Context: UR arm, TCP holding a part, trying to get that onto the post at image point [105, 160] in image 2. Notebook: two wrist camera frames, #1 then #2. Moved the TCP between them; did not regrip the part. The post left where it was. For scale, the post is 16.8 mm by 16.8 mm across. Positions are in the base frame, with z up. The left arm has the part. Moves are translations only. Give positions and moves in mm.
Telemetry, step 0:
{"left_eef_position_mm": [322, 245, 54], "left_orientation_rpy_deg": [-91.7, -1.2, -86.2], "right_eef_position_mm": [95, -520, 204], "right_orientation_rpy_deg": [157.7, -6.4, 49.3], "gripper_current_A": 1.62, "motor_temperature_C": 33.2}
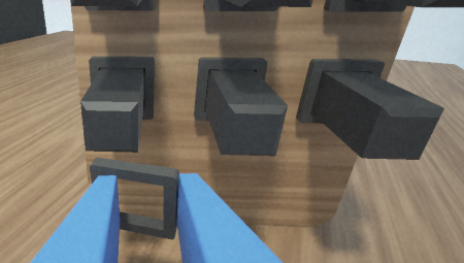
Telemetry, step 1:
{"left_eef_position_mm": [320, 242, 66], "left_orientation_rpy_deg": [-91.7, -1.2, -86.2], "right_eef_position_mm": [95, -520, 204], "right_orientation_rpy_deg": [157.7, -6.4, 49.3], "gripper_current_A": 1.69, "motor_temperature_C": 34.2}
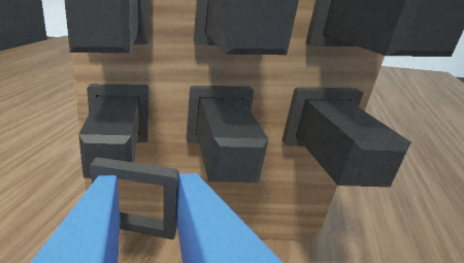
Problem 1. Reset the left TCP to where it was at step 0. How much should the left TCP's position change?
[2, 3, -12]
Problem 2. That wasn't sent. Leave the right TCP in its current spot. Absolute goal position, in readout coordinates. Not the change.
[95, -520, 204]
